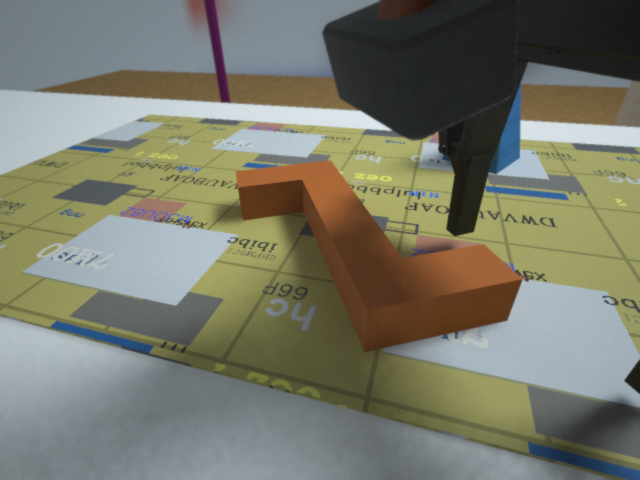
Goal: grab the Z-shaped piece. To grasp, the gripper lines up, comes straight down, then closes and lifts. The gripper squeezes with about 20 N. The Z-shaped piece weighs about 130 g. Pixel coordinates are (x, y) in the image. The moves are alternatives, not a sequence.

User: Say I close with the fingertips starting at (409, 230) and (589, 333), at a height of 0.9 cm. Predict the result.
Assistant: It slips out as the fingers close.

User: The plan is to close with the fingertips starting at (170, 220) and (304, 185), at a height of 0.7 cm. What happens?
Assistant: A finger hits the Z-shaped piece on the way in.

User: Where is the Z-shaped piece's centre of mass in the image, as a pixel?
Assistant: (343, 230)
